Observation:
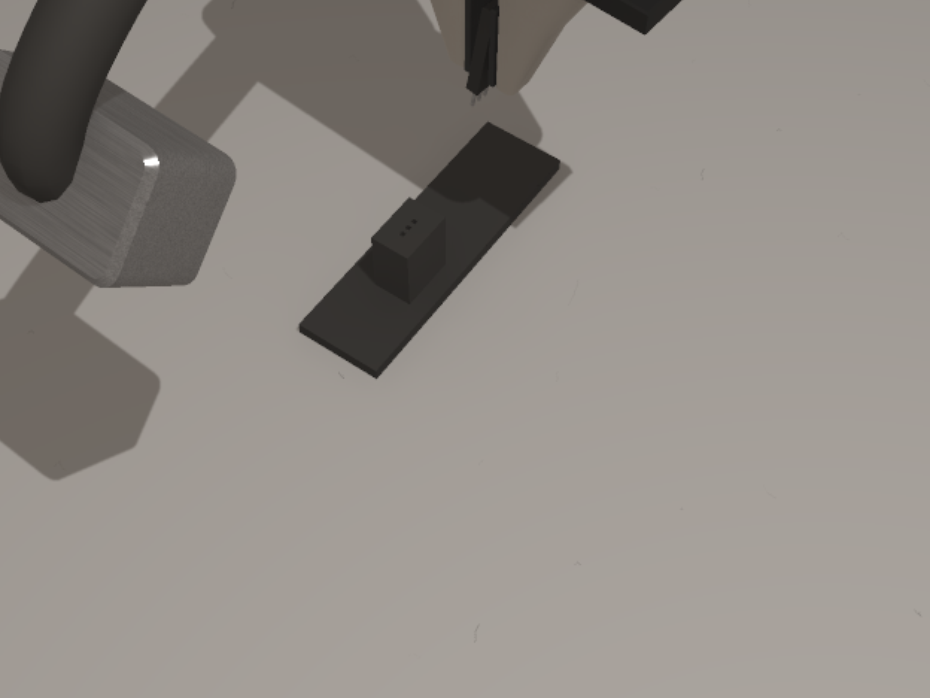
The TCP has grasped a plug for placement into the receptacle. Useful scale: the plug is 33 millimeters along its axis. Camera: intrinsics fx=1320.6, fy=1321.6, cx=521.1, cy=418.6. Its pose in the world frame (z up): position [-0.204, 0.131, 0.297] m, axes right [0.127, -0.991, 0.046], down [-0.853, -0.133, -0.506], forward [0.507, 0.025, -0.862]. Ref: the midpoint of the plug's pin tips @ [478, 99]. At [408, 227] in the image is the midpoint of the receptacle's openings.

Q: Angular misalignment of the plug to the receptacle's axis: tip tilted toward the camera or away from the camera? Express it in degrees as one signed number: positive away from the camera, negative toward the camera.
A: 1.9

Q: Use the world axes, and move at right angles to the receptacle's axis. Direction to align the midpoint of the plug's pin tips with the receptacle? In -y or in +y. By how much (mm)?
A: +y, 15 mm

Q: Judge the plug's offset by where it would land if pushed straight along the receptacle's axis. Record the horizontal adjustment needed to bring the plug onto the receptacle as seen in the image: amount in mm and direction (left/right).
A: 18 mm left

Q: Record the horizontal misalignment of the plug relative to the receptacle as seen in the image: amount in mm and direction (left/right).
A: 18 mm right

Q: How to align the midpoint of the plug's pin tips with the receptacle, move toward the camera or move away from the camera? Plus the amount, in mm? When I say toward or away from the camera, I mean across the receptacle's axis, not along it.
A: toward, 21 mm

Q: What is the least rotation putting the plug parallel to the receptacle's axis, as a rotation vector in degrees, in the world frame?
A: [-8, 1, 0]

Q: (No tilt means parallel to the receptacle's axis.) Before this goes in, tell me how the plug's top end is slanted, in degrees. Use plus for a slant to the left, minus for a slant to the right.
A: -7.4°

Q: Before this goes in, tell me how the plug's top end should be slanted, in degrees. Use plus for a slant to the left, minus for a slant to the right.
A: +7.4°

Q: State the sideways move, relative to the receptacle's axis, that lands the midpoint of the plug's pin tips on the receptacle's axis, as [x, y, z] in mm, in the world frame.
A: [-23.7, 14.6, 0.0]

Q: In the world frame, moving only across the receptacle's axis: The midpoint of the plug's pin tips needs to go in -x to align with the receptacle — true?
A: yes

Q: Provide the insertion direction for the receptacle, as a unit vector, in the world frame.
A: [0.00, 0.00, -1.00]
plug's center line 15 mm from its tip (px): [487, 57]
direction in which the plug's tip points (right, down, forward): [-0.18, 0.47, 0.86]
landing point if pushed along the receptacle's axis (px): [476, 166]
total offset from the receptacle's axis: 28 mm
